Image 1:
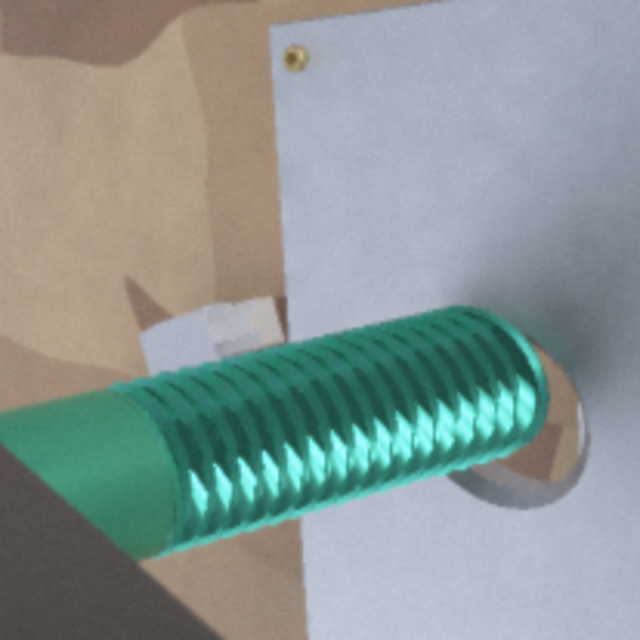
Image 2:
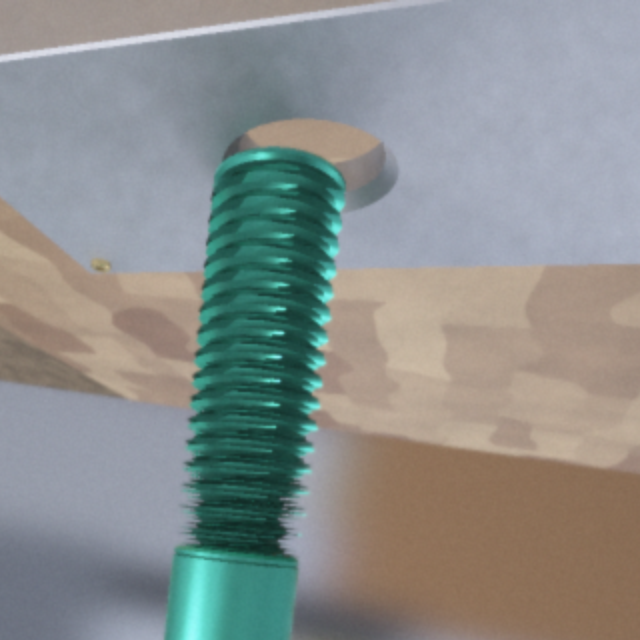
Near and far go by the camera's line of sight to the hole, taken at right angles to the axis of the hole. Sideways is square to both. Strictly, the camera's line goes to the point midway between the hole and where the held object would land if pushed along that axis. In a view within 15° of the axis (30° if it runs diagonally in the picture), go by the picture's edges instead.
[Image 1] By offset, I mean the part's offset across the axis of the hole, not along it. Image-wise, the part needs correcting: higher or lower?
Lower
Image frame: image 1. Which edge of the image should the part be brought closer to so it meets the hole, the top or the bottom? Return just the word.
bottom
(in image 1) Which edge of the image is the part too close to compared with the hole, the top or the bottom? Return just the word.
top
